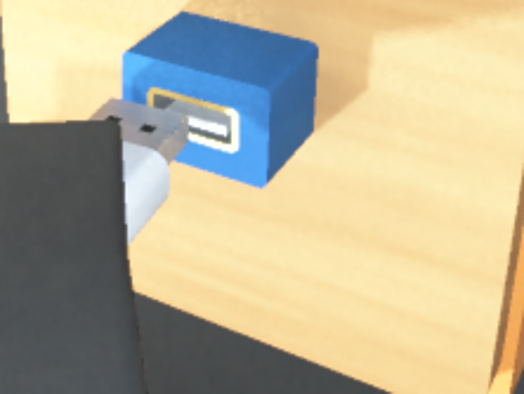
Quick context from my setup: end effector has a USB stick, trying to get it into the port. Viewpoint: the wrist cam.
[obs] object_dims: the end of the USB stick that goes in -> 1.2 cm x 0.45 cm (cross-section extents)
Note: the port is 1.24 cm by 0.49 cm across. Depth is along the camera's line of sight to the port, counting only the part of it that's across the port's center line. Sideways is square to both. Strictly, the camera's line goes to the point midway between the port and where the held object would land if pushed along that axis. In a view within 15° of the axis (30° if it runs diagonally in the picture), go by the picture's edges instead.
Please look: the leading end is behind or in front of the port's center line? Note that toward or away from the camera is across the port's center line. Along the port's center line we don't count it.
behind

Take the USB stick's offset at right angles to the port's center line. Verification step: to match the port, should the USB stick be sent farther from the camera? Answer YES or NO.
NO

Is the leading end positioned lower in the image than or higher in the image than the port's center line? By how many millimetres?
higher, 3.8 mm

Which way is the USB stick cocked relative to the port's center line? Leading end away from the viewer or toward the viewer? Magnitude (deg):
away, 3°

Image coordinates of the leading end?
(149, 119)

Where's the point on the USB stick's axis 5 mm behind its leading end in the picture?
(133, 136)

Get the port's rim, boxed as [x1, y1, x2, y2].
[153, 92, 233, 146]

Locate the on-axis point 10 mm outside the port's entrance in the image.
(154, 152)

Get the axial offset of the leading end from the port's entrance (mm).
2.6 mm

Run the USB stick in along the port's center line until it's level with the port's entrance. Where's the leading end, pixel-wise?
(158, 111)

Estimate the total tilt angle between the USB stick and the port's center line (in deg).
5°
